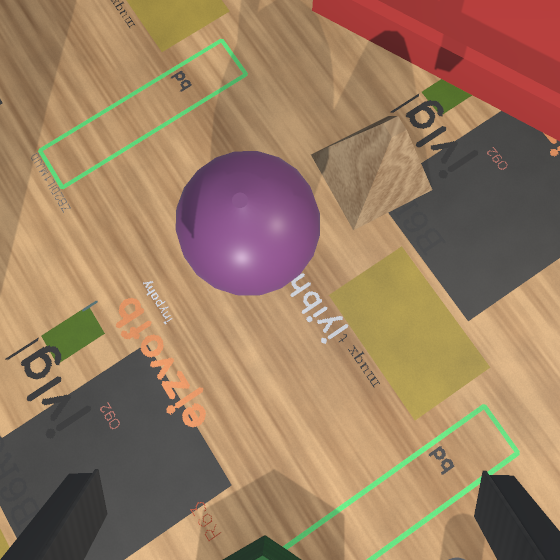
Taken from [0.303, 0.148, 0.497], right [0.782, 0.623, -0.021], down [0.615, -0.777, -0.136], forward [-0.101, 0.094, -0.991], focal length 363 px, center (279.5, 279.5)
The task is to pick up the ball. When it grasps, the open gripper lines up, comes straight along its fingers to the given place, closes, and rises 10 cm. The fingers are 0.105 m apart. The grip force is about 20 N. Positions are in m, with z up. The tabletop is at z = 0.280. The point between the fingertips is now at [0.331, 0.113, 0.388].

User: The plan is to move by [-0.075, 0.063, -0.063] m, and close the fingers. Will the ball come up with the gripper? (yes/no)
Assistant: yes

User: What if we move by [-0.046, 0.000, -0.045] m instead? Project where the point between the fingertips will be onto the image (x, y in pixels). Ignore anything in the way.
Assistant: [200, 369]

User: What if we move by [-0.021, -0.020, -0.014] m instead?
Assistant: [197, 480]
